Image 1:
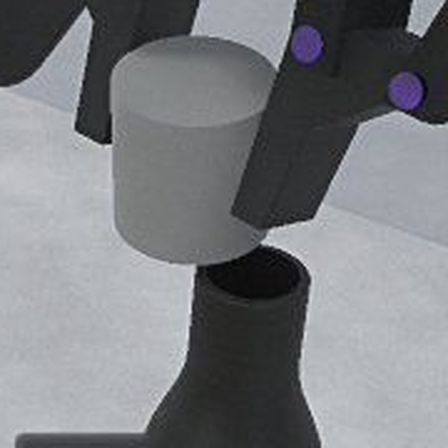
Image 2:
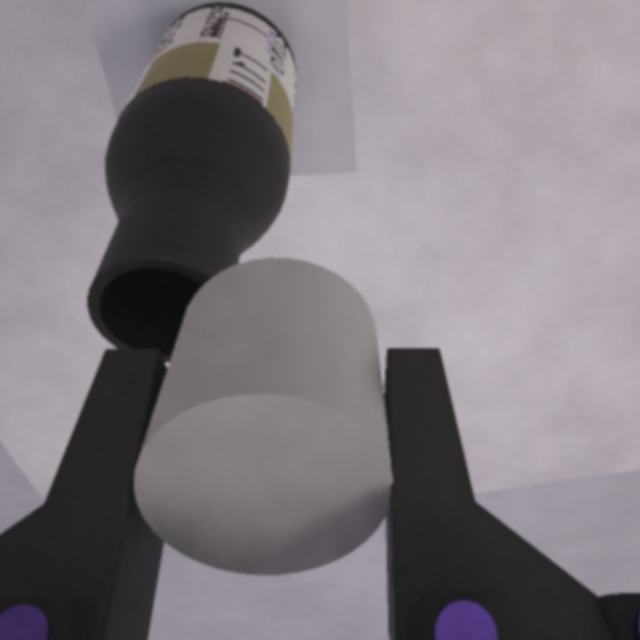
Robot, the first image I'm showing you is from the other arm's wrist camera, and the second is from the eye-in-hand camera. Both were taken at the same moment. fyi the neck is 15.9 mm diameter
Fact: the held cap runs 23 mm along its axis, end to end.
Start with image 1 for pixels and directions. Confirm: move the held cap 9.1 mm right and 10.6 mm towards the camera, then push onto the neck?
No. Tilt the held cap's tail end 3° right and 6° away from the camera, pivoting on its leading end. Then make that move, and guide it straight on.
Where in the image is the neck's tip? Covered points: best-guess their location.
[253, 273]
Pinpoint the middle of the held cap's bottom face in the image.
[193, 217]
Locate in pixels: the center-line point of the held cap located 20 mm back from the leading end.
[194, 97]
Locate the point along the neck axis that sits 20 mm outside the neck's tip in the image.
[268, 145]
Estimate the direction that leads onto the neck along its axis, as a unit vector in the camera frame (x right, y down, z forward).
[-0.10, 0.84, 0.54]
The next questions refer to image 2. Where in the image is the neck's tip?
[159, 313]
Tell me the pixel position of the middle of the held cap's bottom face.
[280, 340]
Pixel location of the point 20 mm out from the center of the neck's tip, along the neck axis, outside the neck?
[118, 455]
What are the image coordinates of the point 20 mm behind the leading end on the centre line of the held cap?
[267, 468]
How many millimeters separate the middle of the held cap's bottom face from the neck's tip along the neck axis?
1.3 mm
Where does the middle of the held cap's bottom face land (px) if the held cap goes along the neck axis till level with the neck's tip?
[281, 332]
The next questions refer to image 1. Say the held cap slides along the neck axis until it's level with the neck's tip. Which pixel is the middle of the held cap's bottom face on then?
[192, 225]
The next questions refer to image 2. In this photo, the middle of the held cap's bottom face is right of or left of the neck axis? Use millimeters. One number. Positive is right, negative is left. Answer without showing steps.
14.0
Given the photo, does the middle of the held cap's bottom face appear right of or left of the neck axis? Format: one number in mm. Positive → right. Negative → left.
14.0
